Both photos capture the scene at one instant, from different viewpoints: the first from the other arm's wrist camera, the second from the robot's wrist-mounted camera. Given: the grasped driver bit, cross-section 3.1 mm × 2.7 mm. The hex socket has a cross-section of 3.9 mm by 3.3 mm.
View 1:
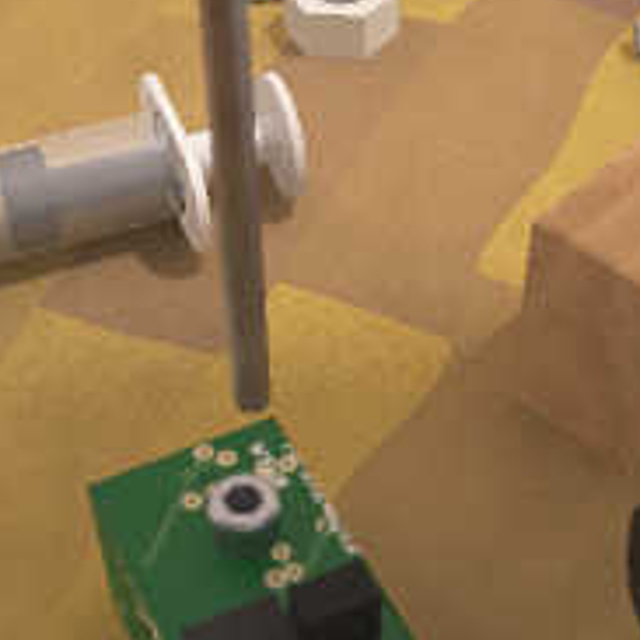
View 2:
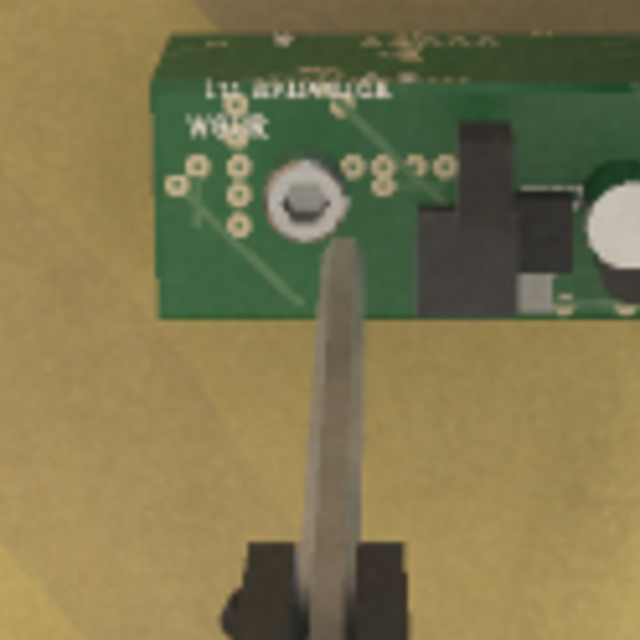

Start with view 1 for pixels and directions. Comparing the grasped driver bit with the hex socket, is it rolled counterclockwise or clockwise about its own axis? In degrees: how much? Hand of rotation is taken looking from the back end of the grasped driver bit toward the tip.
Can't tell exactly from this view: somewhere between 4 degrees clockwise and 26 degrees counterclockwise. I'd look again from closer, or from another side.
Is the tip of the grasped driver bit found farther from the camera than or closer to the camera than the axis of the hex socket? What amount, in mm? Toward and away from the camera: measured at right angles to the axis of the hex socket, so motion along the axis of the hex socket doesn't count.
2.8 mm closer
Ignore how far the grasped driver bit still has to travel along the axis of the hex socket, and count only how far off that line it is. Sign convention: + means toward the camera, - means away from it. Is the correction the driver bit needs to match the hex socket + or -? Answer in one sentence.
The correction is -.
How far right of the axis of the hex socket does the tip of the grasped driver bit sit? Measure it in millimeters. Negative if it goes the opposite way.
+1.4
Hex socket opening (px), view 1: (243, 499)
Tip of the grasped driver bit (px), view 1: (252, 402)
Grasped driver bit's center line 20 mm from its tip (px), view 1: (237, 207)
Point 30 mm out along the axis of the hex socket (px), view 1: (220, 245)
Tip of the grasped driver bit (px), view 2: (343, 255)
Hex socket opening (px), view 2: (305, 203)
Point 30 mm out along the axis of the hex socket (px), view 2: (293, 318)
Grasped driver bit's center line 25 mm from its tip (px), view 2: (338, 366)
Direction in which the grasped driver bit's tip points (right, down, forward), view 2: [-0.01, -0.33, 0.94]
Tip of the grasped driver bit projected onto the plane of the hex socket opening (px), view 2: (346, 199)
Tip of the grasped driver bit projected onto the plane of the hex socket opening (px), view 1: (261, 523)
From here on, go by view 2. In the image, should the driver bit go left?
Yes
